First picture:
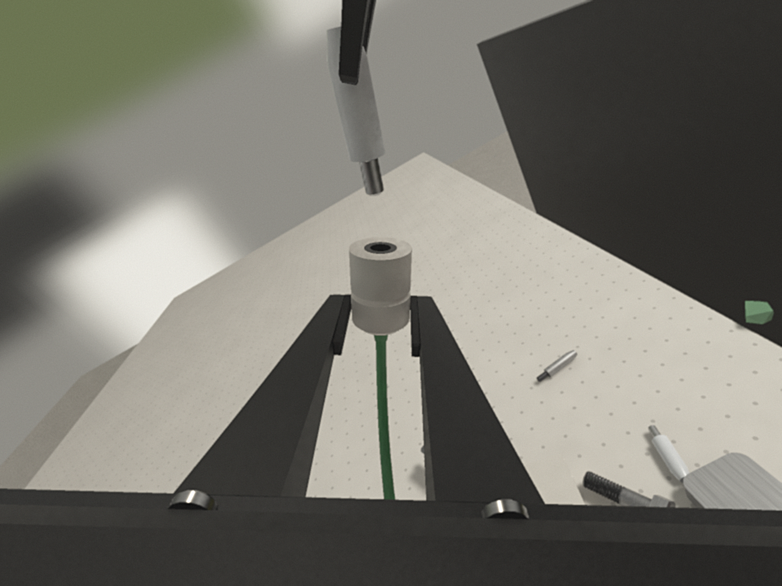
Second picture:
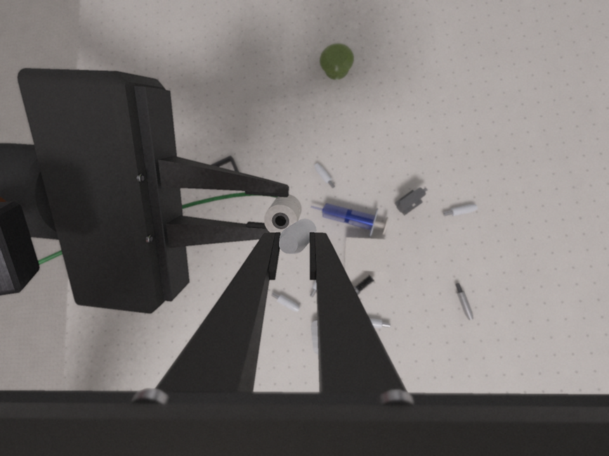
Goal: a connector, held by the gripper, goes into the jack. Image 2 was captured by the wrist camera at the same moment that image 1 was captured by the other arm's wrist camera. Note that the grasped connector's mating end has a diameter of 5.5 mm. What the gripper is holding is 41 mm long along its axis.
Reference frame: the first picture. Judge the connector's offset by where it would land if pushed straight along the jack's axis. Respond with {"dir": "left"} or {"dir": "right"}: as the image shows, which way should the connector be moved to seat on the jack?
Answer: {"dir": "right"}

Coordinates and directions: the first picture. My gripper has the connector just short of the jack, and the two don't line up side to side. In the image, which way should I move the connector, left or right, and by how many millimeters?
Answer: Right, 1 mm

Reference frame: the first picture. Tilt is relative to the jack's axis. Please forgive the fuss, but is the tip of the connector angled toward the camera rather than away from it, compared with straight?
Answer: No

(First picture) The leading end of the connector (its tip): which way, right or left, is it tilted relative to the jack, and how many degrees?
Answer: Right, 11.1°

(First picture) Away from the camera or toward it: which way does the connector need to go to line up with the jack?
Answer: toward

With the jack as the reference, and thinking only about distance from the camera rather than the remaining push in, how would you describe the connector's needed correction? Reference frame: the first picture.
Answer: Closer to the camera
